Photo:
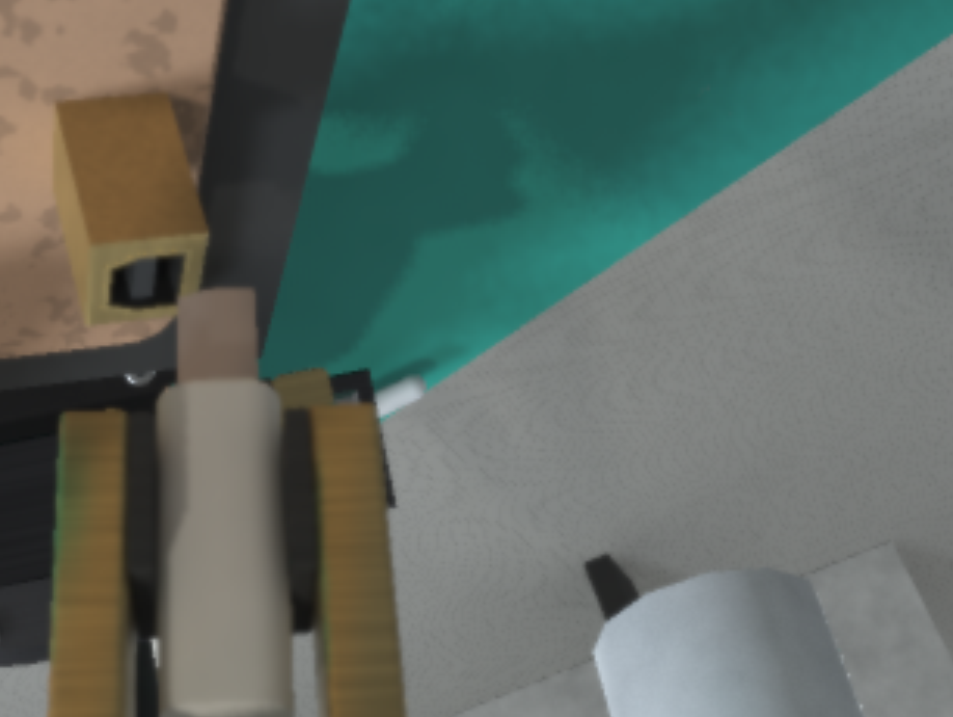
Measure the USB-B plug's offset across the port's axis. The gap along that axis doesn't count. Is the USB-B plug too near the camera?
Yes
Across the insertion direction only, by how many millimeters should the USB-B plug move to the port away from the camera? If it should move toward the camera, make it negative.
+5 mm
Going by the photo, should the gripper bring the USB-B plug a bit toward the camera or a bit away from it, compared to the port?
A bit away from the camera, 5 mm.
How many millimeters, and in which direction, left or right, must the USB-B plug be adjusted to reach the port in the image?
6 mm, left
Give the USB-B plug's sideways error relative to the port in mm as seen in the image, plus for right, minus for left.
+6 mm
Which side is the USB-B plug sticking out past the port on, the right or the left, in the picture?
right
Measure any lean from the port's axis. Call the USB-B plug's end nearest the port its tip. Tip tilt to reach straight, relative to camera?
5° toward the camera.
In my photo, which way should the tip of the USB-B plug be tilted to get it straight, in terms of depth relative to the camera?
Toward the camera
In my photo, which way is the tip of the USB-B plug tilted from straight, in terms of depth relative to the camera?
Away from the camera
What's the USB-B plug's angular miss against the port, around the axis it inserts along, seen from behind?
8 degrees counterclockwise
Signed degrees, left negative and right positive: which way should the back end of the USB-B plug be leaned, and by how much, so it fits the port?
+11°
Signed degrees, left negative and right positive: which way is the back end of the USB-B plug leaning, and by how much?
-11°
